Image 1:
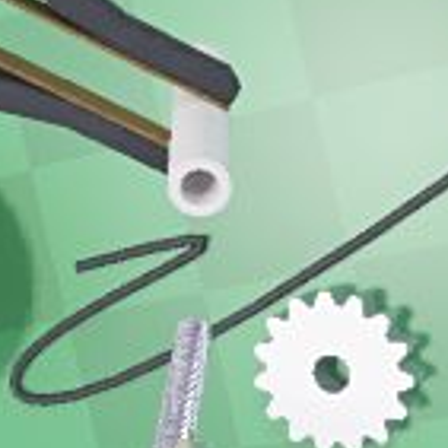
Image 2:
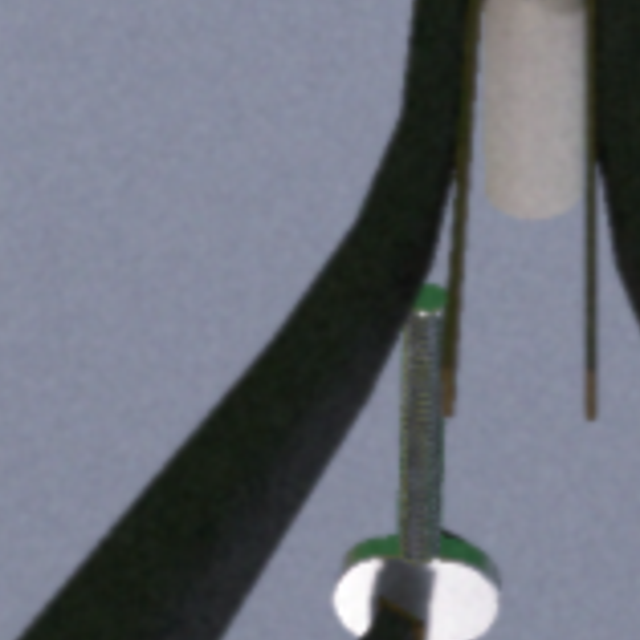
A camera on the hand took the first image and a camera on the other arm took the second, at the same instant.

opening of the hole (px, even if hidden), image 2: (533, 184)
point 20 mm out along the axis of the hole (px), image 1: (197, 265)
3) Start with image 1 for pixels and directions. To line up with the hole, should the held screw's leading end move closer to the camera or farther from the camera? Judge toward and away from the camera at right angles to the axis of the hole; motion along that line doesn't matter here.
closer
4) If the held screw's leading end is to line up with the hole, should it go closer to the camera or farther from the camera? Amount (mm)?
closer, 10.4 mm
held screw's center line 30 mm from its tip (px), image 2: (418, 566)
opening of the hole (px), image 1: (199, 187)
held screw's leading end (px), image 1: (194, 330)
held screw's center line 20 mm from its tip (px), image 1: (176, 429)
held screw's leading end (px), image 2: (426, 296)
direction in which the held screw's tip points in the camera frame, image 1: [0.10, -0.41, 0.91]
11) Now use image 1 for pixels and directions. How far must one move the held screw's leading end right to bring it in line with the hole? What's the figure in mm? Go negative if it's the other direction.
0.2
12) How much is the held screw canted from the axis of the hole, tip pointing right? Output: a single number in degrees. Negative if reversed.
5
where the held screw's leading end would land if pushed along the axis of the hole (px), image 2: (422, 141)
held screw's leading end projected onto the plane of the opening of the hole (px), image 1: (195, 261)
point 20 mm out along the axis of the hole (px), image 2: (533, 373)
